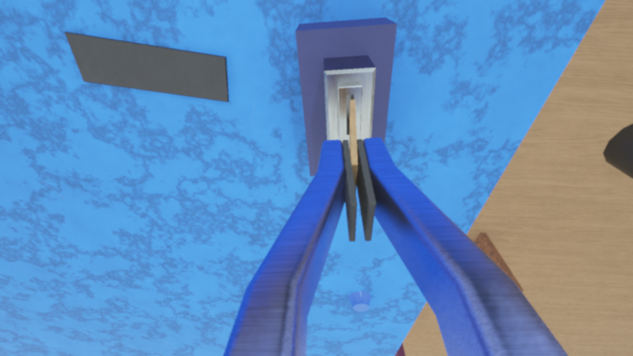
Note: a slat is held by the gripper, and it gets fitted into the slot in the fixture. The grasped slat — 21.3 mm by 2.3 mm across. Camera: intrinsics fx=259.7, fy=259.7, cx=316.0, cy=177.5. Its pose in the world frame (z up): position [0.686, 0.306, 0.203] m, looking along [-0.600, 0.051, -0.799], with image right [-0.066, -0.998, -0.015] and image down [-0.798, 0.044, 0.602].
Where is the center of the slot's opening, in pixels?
[350, 115]
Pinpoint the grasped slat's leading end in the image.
[352, 118]
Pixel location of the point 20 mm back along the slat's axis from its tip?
[352, 145]
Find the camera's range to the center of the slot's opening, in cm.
14.6 cm
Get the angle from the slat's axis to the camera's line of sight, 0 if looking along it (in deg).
35
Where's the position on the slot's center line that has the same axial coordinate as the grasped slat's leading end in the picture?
[352, 126]
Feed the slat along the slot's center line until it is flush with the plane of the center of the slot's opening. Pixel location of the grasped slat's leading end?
[349, 108]
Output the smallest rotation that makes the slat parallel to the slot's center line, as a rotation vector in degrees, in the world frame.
[5, 11, 0]
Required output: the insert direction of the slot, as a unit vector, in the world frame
[0.00, 0.00, -1.00]
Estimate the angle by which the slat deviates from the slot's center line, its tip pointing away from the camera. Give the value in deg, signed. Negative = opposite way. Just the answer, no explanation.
-9
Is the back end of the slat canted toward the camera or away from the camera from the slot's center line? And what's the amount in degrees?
9° away
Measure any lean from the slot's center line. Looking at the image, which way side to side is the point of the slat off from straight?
Right
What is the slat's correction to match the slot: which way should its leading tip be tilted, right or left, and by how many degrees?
Left, 7 degrees
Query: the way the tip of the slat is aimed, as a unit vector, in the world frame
[0.18, -0.08, -0.98]
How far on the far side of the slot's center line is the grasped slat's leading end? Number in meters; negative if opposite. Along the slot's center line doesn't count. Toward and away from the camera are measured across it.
-0.004
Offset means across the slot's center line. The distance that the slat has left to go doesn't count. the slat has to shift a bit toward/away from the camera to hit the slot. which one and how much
away, 4 mm
